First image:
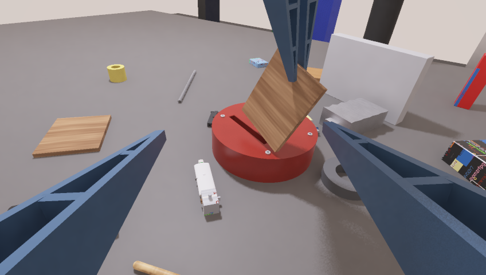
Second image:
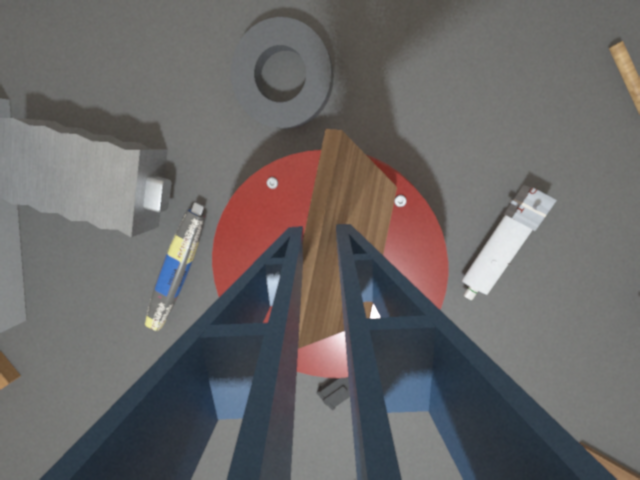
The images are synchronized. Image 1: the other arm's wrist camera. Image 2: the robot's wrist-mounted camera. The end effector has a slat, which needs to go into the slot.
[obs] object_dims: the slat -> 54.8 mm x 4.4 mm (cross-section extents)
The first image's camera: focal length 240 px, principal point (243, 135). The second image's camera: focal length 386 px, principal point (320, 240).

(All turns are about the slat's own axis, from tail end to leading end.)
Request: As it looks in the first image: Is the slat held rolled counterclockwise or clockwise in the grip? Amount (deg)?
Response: 16 degrees clockwise

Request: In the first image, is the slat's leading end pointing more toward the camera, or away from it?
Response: Away

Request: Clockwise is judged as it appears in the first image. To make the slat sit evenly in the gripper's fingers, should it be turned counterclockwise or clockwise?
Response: Counterclockwise

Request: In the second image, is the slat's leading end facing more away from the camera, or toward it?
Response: Away

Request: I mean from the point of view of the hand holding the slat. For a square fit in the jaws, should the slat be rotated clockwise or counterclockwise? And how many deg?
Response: 16 degrees counterclockwise
